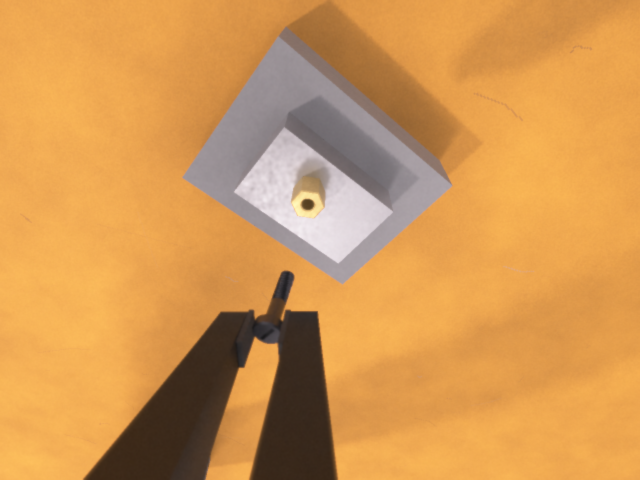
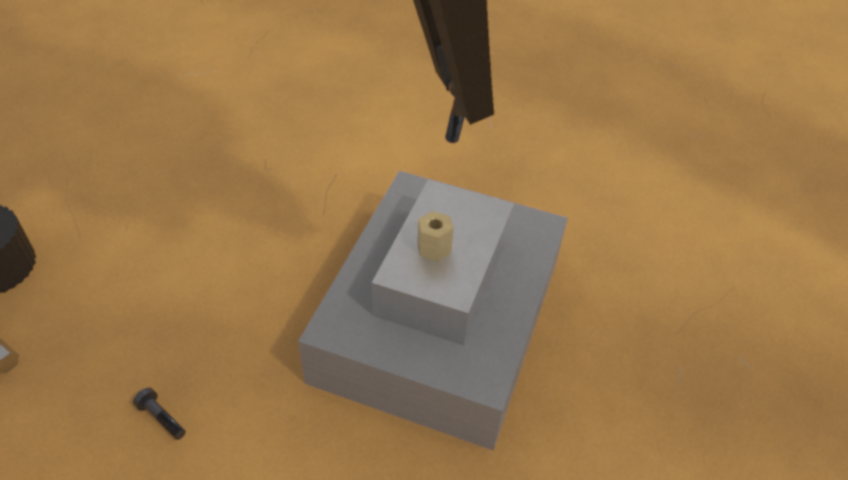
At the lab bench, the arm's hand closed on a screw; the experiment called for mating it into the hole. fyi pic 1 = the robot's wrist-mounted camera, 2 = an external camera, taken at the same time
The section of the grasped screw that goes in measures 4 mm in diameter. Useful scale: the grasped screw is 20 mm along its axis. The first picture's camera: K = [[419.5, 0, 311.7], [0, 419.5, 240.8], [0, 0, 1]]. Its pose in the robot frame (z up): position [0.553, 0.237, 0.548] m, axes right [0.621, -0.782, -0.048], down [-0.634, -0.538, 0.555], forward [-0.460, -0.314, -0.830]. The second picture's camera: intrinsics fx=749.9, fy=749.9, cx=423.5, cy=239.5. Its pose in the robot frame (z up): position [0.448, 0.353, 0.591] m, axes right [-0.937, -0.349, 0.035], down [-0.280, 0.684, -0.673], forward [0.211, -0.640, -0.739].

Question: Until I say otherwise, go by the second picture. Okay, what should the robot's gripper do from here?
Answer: Swing the screw's back end 6° left and 6° farther from the camera, pivoting on its tip. Shift the screw 2.8 mm left and 2.4 mm farther from the camera. Then slide it straight in.
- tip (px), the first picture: (287, 275)
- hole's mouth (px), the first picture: (307, 205)
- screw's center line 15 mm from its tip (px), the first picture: (273, 317)
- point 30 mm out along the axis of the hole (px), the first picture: (301, 257)
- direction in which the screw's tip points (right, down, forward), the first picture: [0.19, -0.60, 0.78]
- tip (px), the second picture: (451, 138)
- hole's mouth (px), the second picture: (435, 223)
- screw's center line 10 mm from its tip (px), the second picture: (458, 112)
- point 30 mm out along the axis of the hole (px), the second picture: (440, 149)
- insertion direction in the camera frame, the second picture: [-0.03, 0.67, 0.74]
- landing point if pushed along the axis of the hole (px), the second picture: (444, 229)
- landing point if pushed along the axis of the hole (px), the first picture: (298, 209)

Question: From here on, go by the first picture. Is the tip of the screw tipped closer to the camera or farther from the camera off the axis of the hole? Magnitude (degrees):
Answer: 5° closer

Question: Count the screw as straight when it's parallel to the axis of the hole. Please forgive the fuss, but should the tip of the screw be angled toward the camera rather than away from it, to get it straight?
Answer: No

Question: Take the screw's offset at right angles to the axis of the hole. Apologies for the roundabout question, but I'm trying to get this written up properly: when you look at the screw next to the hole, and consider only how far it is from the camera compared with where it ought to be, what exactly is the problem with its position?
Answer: It's too far from the camera

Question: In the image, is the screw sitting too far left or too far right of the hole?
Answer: Left

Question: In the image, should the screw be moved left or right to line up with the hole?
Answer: Right
